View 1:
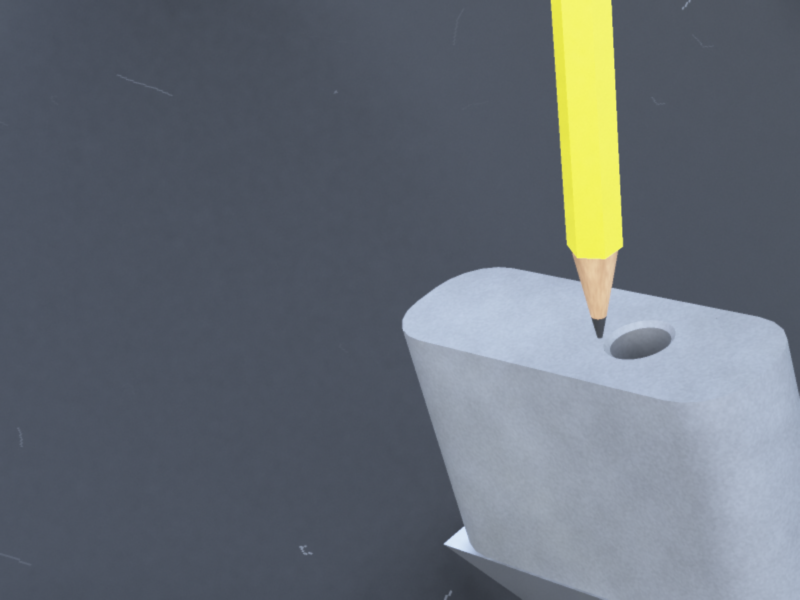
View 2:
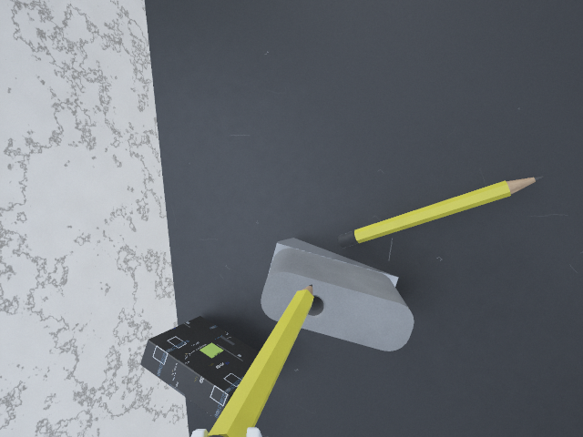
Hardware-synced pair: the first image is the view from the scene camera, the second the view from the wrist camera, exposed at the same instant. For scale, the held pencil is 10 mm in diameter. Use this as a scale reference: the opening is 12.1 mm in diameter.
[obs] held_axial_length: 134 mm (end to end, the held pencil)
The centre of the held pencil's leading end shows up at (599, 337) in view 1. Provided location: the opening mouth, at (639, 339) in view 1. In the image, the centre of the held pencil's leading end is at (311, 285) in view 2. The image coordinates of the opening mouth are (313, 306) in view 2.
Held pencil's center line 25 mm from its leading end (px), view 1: (593, 220)

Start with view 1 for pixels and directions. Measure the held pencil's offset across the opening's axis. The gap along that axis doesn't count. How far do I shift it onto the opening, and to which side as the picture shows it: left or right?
7.1 mm to the right

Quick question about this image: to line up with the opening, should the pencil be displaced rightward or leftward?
It should be displaced rightward.
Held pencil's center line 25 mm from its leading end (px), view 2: (302, 302)
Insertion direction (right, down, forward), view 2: [0.03, -0.18, 0.98]
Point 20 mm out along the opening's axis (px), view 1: (617, 250)

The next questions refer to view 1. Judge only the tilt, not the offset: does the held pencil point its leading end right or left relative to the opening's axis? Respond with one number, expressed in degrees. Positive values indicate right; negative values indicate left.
-9.4

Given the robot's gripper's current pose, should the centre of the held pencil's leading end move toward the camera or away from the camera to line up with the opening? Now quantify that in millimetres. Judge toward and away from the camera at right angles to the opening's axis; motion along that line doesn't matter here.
15.1 mm away

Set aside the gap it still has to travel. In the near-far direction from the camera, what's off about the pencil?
It's too near the camera.
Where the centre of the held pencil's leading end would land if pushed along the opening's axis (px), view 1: (613, 387)

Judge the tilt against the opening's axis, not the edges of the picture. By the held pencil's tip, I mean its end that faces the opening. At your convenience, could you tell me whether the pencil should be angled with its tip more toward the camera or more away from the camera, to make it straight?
Toward

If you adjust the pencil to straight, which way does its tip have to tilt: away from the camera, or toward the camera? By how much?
Toward the camera, 5.2 degrees
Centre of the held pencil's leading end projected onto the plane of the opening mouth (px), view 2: (311, 278)
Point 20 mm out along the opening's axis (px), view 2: (314, 321)

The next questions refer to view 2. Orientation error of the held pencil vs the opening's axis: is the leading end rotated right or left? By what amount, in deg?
10.7° right

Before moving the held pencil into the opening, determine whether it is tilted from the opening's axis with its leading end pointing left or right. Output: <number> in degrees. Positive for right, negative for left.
10.7
